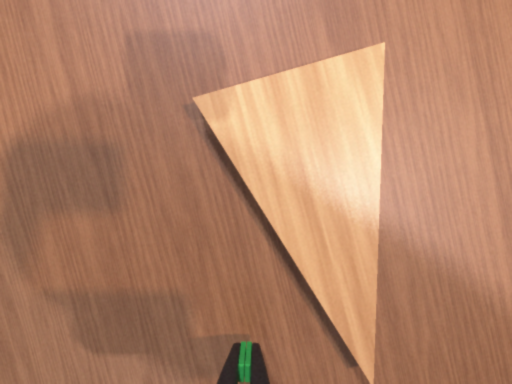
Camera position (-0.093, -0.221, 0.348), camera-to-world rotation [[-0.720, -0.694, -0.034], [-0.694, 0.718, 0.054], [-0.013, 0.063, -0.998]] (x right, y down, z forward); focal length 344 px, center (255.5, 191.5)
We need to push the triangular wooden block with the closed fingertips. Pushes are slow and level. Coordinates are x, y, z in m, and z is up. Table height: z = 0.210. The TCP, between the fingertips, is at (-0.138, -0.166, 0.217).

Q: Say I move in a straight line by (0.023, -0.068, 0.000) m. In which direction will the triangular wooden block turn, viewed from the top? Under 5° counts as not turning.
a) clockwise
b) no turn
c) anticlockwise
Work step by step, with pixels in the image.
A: The push goes from (246, 349) to (325, 184).
In the image, it goes mostly up.
The center of mass is at (314, 179).
The push's line passes right of the center of mass.
Pushing up, right of the center of mass, turns it counterclockwise.
Answer: c
